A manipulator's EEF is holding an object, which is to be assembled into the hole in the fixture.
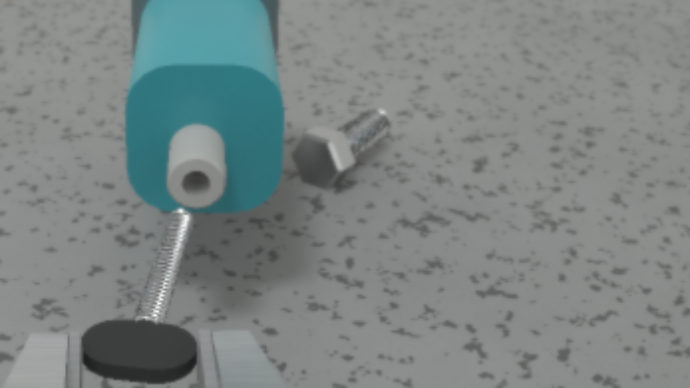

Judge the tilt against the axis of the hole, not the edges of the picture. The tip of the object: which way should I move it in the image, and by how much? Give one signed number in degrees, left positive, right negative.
7°
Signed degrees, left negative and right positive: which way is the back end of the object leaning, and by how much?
-7°
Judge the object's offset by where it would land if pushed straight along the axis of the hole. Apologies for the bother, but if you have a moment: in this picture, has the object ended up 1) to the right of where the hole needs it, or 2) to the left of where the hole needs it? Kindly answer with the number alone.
2
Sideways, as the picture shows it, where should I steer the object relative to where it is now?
Further right
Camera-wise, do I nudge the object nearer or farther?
nearer
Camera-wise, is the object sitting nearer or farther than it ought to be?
farther
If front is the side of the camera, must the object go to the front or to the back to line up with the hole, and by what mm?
To the front, 0.6 mm.
